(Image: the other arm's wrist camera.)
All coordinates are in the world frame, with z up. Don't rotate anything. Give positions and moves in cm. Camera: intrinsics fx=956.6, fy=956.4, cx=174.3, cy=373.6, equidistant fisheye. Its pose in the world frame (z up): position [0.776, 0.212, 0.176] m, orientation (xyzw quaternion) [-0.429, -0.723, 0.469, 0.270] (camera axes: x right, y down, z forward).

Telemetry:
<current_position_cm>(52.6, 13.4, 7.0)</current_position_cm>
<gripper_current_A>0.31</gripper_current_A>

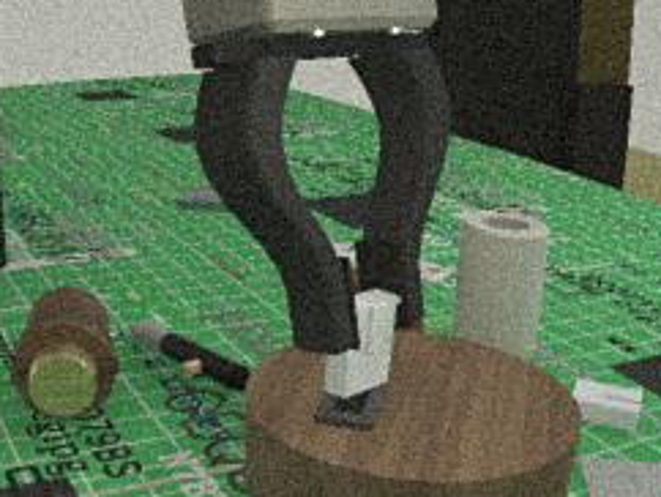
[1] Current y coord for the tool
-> 13.4 cm
